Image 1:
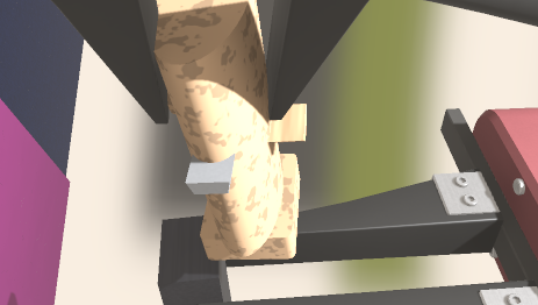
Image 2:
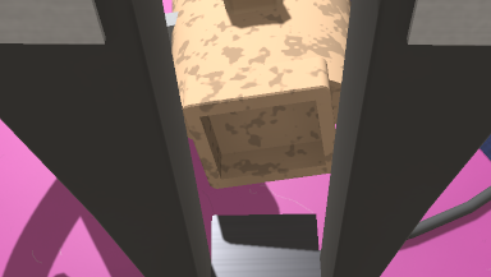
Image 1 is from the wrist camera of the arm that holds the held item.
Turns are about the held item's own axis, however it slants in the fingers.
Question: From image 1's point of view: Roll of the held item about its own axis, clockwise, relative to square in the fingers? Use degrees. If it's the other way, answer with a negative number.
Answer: 10
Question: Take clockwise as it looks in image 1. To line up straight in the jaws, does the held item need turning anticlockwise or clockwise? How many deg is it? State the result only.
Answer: 10° anticlockwise
